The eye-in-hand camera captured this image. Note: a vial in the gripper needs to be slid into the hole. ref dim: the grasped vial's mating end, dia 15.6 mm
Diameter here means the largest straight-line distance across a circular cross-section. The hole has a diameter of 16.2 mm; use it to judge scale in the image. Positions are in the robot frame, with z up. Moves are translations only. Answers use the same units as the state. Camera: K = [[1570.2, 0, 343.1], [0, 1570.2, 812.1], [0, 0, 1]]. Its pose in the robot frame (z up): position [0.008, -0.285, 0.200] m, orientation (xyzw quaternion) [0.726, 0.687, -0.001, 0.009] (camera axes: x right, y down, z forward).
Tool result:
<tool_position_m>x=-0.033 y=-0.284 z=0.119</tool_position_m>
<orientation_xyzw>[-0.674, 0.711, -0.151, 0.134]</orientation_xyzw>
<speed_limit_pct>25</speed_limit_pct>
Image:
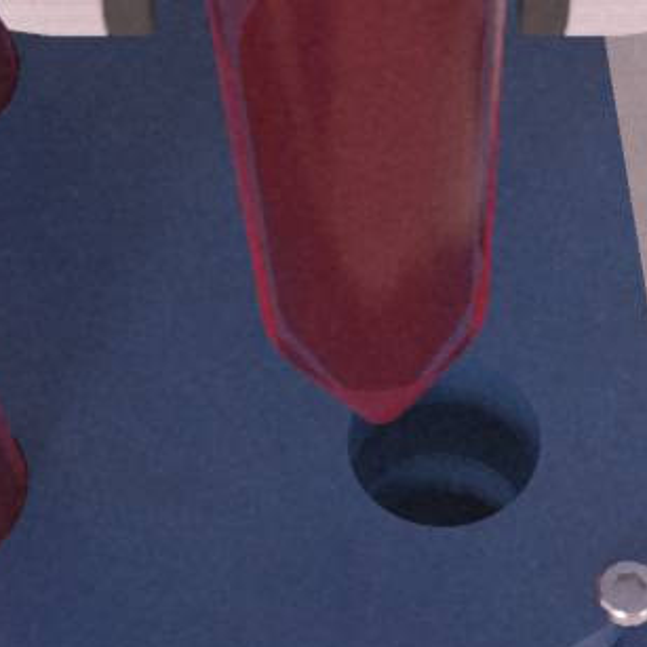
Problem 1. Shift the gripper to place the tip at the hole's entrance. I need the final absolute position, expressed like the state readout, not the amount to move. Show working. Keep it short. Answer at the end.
Now at x=-0.033 y=-0.284 z=0.119
Move by x=0.001 y=0.005 z=-0.012
x: -0.033 + 0.001 = -0.032
y: -0.284 + 0.005 = -0.279
z: 0.119 - 0.012 = 0.107
Answer: x=-0.032 y=-0.279 z=0.107
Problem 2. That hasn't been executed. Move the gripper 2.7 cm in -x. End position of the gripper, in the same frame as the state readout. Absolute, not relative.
x=-0.060 y=-0.284 z=0.119
